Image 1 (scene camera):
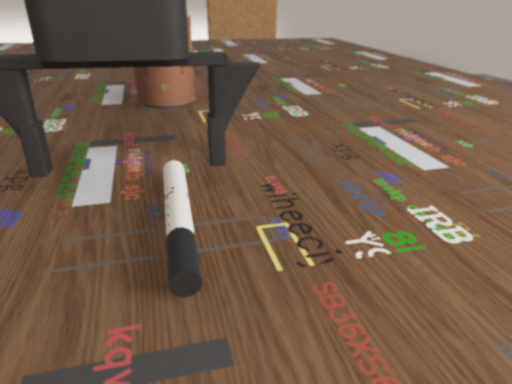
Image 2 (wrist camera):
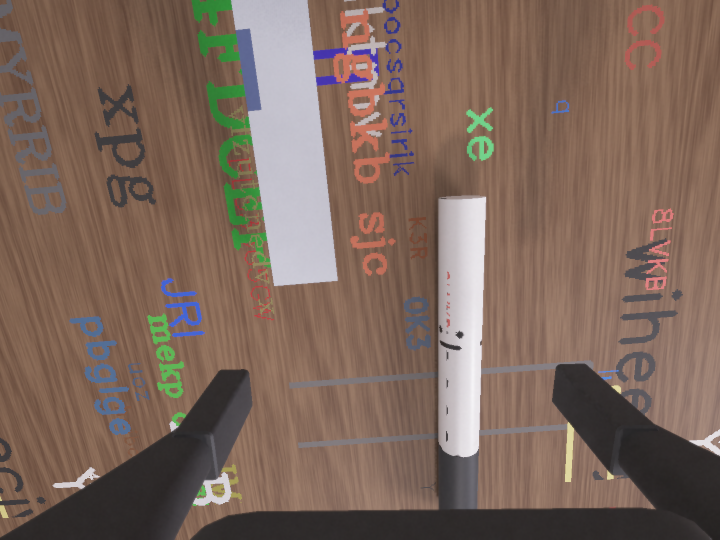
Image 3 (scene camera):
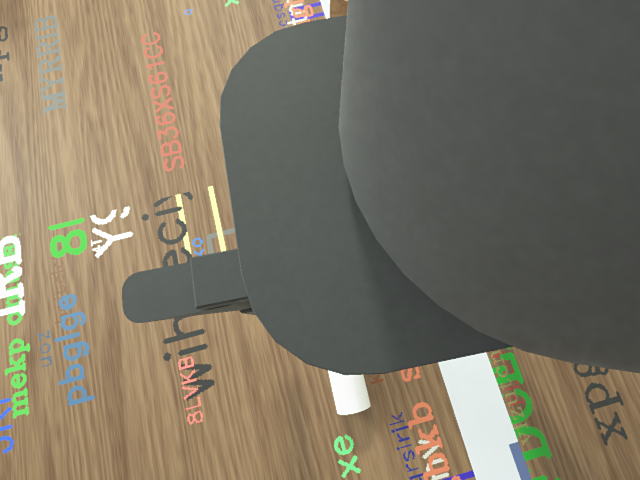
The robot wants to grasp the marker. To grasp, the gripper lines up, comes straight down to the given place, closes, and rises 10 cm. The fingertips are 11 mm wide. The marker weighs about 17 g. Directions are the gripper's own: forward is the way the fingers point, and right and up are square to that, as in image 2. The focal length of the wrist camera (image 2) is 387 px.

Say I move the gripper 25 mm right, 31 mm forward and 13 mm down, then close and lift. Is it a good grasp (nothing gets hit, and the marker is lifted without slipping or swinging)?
Yes
